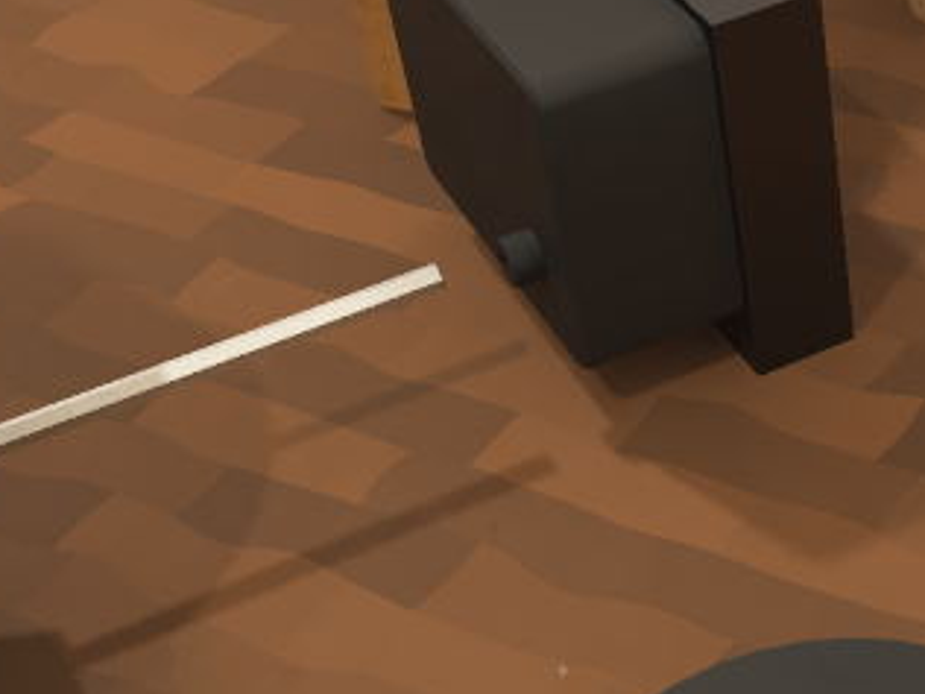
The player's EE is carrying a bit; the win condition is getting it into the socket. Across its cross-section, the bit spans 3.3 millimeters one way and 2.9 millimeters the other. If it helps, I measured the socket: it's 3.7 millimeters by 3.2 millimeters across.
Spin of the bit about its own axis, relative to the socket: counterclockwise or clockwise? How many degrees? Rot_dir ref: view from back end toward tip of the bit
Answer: Unclear from this view: somewhere between 42° clockwise and 6° counterclockwise. A closer look or another angle would help.
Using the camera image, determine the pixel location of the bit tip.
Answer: (440, 275)
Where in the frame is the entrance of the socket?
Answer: (505, 264)
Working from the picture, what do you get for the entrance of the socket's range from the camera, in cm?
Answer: 26.5 cm
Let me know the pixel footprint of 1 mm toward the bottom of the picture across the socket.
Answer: 8.5
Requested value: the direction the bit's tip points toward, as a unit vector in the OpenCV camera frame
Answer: [0.86, -0.36, 0.35]
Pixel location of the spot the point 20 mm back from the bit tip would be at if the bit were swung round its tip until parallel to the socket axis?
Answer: (277, 336)
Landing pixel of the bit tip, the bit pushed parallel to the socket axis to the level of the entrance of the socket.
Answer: (497, 254)
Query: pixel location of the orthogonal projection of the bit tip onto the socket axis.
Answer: (446, 286)
